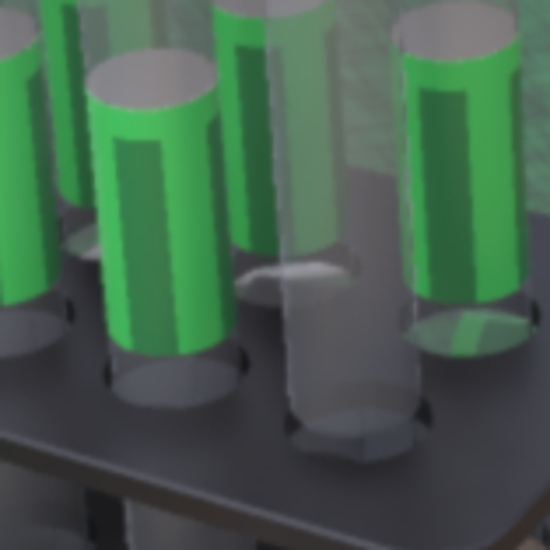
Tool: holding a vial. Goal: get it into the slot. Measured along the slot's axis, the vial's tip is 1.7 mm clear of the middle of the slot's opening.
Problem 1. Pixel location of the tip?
[356, 408]
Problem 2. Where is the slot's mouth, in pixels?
[358, 420]
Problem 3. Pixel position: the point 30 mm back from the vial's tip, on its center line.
[338, 117]
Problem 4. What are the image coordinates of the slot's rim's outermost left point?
[283, 425]
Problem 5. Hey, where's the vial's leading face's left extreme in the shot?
[297, 412]
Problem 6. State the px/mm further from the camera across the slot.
5.8
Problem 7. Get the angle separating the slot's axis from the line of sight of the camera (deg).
58°
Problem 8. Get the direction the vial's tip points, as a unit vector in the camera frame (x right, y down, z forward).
[0.05, 0.94, 0.34]
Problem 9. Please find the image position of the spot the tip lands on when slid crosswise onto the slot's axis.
[357, 405]
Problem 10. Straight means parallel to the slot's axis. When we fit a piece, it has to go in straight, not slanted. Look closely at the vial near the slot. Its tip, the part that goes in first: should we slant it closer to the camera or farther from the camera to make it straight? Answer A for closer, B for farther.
B
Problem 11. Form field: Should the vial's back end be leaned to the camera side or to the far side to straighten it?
The back end should be leaned 3° to the camera side.
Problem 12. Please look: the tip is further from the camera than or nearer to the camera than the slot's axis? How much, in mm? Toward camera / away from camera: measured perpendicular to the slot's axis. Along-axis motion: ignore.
Nearer, 0.6 mm
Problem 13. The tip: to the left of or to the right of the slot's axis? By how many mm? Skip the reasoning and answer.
Left, 0.1 mm
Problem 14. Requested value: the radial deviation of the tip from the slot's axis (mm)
0.6 mm
